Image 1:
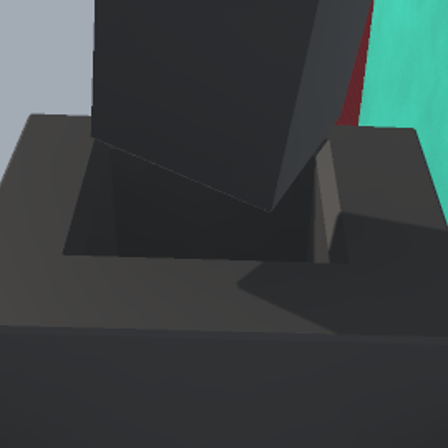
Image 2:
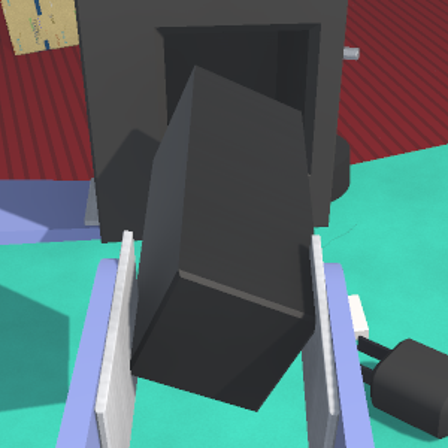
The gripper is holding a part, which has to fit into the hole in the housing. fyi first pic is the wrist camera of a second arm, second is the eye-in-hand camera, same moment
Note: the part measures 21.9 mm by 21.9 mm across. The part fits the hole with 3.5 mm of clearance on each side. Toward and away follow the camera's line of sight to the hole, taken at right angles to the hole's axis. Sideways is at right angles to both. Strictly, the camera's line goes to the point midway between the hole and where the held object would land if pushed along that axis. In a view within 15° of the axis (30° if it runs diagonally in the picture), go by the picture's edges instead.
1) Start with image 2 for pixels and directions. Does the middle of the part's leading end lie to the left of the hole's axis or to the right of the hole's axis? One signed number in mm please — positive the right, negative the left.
-4.4
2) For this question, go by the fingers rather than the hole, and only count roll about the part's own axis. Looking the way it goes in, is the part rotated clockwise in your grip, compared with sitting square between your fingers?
Yes
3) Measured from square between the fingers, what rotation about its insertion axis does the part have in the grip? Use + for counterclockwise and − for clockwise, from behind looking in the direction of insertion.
-23.3°
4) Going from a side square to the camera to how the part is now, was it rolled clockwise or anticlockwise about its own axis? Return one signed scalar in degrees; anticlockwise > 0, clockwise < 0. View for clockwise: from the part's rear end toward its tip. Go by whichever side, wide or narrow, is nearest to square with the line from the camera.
-22.6
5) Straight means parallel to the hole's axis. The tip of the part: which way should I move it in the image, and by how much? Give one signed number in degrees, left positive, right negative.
11.9°
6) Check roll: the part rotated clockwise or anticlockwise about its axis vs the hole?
clockwise
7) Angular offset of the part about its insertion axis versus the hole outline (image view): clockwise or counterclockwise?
clockwise
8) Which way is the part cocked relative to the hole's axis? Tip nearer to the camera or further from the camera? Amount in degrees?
nearer, 3.0°
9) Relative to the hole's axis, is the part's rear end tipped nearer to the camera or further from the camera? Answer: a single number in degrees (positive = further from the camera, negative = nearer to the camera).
3.0
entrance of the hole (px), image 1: [210, 190]
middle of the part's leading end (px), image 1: [221, 130]
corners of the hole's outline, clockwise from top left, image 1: [108, 136], [316, 144], [332, 254], [80, 246]
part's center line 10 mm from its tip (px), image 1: [233, 52]
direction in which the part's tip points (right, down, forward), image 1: [-0.18, 0.62, 0.76]
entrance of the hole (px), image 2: [238, 107]
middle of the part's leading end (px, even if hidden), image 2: [225, 134]
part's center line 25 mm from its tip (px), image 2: [224, 209]
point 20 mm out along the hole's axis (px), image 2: [257, 148]
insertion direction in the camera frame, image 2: [-0.21, -0.61, 0.76]
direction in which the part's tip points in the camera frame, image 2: [-0.03, -0.71, 0.70]
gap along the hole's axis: 10.0 mm
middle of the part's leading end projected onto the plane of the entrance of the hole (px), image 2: [218, 114]
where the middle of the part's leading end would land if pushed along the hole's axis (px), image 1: [220, 207]
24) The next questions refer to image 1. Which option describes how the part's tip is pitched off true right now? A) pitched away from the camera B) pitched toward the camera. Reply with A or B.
A
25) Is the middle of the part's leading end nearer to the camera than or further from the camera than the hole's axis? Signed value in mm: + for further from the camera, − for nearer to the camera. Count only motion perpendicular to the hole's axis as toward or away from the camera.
-4.3
